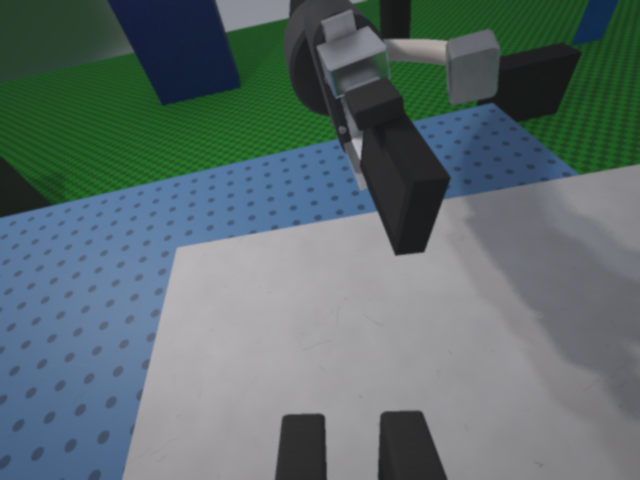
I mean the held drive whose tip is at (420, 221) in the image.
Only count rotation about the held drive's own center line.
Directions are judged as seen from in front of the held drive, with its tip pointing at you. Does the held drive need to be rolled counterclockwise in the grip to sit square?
Yes
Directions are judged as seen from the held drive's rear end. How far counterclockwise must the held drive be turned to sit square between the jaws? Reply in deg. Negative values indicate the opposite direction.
-16.7
